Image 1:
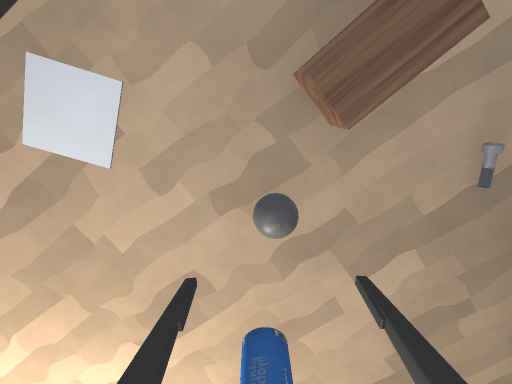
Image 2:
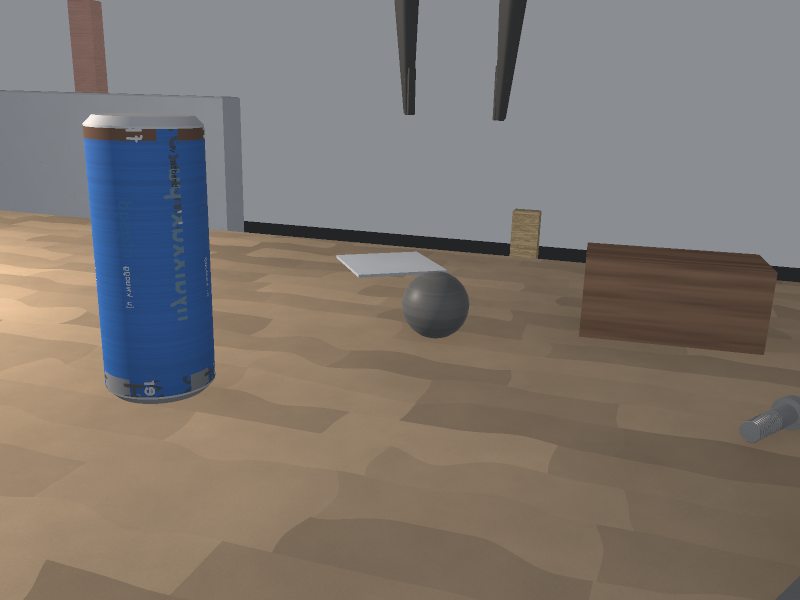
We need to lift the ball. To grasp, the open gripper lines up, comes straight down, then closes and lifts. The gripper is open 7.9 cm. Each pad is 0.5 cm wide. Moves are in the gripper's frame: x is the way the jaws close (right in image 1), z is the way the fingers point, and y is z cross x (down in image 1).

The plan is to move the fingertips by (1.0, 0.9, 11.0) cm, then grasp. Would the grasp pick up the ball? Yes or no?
Yes

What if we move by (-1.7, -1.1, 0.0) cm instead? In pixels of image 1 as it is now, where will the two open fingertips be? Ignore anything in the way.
(161, 263) and (323, 261)

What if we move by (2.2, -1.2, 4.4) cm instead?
(244, 222) and (366, 220)
